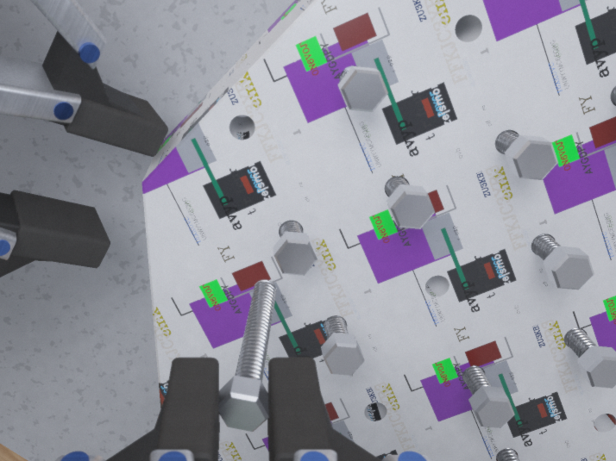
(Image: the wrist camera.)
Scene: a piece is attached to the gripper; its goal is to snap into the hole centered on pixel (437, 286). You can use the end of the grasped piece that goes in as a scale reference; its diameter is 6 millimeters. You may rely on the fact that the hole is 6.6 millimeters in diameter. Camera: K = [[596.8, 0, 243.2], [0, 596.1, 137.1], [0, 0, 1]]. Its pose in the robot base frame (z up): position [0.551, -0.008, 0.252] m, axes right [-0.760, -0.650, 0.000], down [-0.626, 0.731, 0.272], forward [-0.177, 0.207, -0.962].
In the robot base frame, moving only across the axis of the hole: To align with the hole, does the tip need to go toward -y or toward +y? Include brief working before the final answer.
Move to the right ≈ 43.2 mm, along [-0.49, -0.87, 0.00]
Move away from the viewer ≈ 20.8 mm, along [-0.87, 0.49, 0.00]
y: 43.2 × -0.87 + 20.8 × 0.49 = -27.4 mm
Answer: -y
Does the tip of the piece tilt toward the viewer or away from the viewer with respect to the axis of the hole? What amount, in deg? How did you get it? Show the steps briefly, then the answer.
Tip at (265, 288)
30 mm back along its center line: (248, 376)
If it were straight, that would be at (270, 362)
The difference has a component of 8.6 px away from the viewer
At about 4.14 px/mm, that's 8.6 / 4.14 = 2.1 mm
Its tail end leans asin(2.1 / 30) = 4° that way, so its tip points toward the viewer
Answer: Toward, 4°
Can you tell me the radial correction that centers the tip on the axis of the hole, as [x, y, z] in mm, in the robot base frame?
[-39.4, -27.3, 0.0]
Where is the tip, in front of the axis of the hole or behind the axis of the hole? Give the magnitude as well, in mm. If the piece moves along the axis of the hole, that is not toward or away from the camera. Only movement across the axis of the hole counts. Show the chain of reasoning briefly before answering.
Tip at (265, 288), hole at (437, 286)
Gap along the axis ≈ 9.8 mm
Pushed straight in, it lands at (264, 270)
Its miss has a component of 67.7 px toward the viewer
Scale that way ≈ 3.26 px/mm
Offset = 67.7 / 3.26 = 20.8 mm
Answer: In front, 20.8 mm
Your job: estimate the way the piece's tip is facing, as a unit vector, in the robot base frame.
[-0.03, -0.19, -0.98]
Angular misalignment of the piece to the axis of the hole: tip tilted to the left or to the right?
Right
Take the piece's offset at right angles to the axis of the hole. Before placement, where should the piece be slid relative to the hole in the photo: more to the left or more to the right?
It should be slid more to the right.
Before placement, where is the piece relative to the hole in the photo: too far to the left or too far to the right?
It's too far to the left.
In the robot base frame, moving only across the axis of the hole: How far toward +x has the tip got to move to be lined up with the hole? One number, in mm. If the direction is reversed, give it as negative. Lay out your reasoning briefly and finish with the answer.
Move to the right ≈ 43.2 mm, along [-0.49, -0.87, 0.00]
Move away from the viewer ≈ 20.8 mm, along [-0.87, 0.49, 0.00]
x: 43.2 × -0.49 + 20.8 × -0.87 = -39.3 mm
Answer: -39.3
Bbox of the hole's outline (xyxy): [425, 275, 449, 296]
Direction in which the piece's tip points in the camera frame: [0.15, -0.39, 0.91]
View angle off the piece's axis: 38°
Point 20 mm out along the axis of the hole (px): (462, 328)
